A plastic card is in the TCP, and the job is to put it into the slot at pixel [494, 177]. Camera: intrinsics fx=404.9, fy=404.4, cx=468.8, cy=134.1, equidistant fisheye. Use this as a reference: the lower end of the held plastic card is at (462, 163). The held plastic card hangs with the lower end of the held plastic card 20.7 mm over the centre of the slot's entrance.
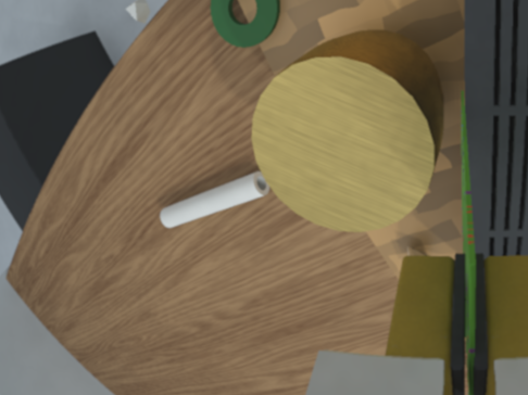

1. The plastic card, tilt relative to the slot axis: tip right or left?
Left
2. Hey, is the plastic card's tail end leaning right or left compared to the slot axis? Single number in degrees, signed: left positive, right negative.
-1.9
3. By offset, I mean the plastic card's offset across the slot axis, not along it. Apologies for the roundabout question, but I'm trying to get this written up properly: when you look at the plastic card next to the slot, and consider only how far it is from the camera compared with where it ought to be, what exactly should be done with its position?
Move it farther from the camera
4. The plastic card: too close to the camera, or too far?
Too close
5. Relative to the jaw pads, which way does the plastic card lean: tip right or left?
Left
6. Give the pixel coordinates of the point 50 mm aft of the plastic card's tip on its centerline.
(466, 252)
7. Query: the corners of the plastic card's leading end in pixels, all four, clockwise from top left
(460, 94), (463, 94), (464, 223), (462, 223)
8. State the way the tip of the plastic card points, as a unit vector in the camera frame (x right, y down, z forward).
[-0.03, -0.38, 0.93]
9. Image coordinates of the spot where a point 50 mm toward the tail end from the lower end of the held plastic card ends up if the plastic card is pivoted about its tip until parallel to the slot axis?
(459, 255)
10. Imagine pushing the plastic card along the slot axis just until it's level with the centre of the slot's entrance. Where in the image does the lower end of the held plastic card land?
(463, 139)
